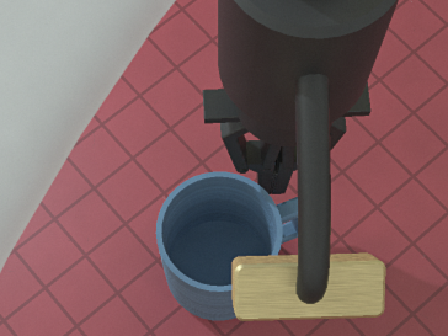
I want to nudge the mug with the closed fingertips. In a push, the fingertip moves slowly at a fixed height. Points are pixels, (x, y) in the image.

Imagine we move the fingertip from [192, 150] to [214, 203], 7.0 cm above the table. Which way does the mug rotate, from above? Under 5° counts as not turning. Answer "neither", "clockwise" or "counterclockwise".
neither
